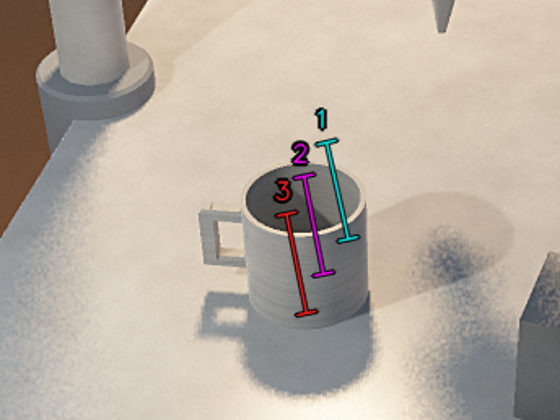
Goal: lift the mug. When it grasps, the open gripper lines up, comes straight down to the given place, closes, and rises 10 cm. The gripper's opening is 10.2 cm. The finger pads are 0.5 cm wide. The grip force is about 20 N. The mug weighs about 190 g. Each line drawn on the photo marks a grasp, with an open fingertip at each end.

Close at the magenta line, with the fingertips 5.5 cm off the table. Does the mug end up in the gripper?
Yes.
